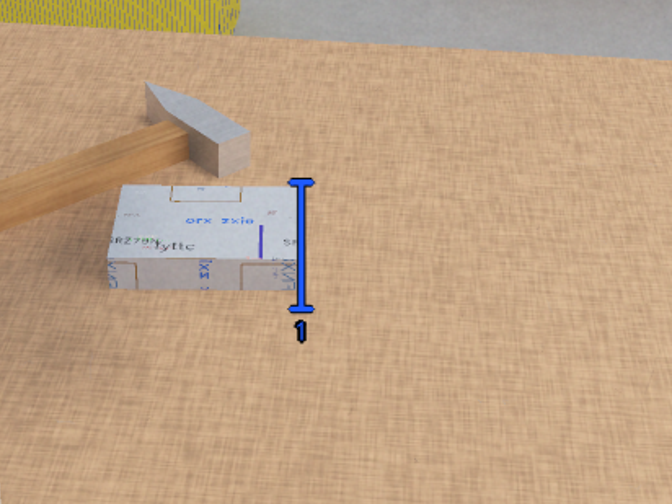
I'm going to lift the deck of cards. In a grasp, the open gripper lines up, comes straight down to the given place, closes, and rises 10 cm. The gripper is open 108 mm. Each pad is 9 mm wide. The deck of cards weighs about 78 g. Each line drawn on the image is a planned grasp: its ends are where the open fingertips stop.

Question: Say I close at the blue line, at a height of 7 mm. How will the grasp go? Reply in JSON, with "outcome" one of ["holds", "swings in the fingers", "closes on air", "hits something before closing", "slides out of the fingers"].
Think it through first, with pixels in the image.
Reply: Open fingertips: (301, 182) and (301, 309)
Way in: clear.
The fingers overlap it by 11 mm from their tips.
Width at the pads: 62 mm
Once gripped, the pads press on it head-on.
Weight: about 78 g
Center of mass: (208, 236), 43 mm horizontally from the middle of where it's gripped
The pads can hold that.
Answer: {"outcome": "holds"}
